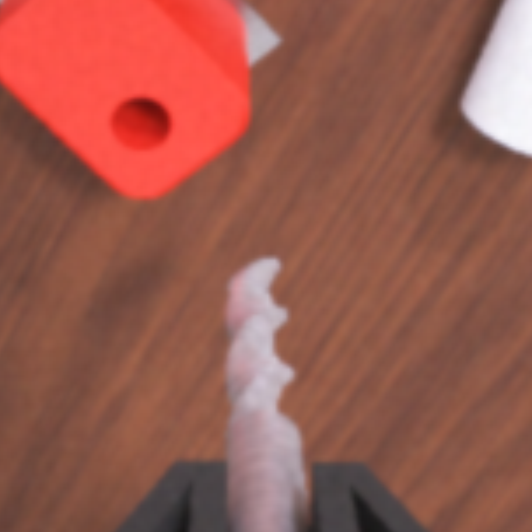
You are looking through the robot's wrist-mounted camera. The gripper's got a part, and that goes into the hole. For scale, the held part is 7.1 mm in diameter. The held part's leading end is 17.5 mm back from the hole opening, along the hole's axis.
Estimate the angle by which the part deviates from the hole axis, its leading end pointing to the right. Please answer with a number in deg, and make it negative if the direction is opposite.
1

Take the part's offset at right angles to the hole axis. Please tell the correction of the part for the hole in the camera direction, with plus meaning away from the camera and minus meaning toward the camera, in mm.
-11.3 mm

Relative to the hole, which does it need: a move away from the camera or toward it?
toward

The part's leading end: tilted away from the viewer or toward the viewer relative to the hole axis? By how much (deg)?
16° away

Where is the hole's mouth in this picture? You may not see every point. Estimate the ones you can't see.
x=141, y=123

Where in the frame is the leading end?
x=254, y=276

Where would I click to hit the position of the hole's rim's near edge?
x=141, y=96

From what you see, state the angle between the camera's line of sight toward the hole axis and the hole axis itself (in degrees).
29

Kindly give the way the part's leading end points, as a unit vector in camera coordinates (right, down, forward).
[-0.01, -0.25, 0.97]

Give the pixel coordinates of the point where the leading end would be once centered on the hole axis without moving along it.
x=135, y=195

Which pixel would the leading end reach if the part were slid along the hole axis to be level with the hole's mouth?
x=252, y=201
